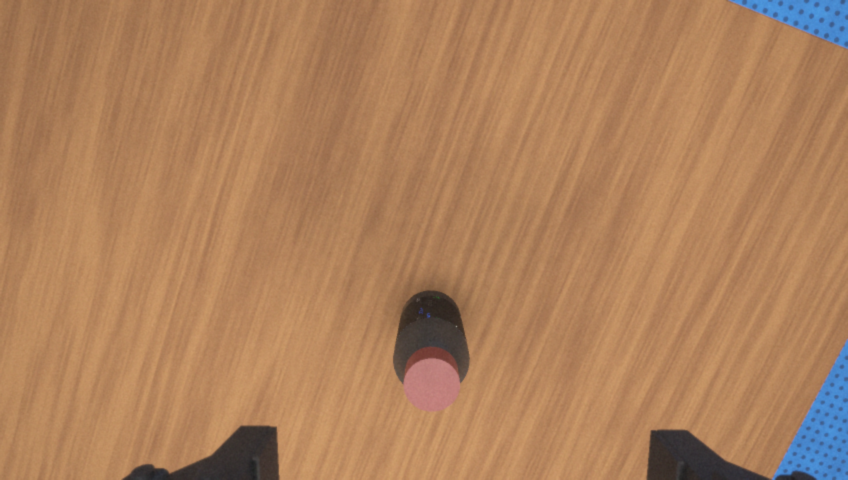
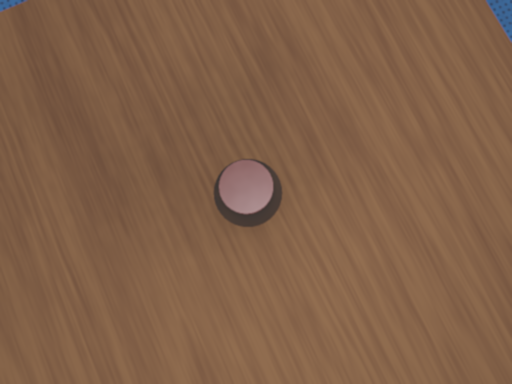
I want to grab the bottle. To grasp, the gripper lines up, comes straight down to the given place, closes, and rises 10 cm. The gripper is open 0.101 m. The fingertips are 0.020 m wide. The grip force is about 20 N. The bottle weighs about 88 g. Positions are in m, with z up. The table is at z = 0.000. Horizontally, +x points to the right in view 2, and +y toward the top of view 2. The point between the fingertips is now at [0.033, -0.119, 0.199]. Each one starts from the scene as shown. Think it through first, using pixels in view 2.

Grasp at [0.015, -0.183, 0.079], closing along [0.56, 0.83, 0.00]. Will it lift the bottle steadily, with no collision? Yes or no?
Open fingertips: [140, 336] and [241, 189]
Their height above the table: 0.079 m
Way in: a finger hits the bottle at [225, 172].
Answer: No

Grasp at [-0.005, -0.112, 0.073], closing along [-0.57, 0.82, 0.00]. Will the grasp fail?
Open fingertips: [124, 82] and [210, 210]
Their height above the table: 0.073 m
Way in: a finger hits the bottle at [225, 203].
Answer: Yes

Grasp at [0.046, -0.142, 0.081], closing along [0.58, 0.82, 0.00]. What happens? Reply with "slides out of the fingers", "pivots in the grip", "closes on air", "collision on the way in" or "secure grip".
Open fingertips: [194, 261] and [294, 121]
Their height above the table: 0.081 m
Way in: clear.
The fingers overlap it by 0.020 m from their tips.
Width at the pads: 0.029 m
Once gripped, the pads press on it about 30° from head-on.
Weight: about 88 g
Center of mass: [249, 196], 0.001 m horizontally from the middle of where it's gripped
The pads can hold that.
Answer: secure grip
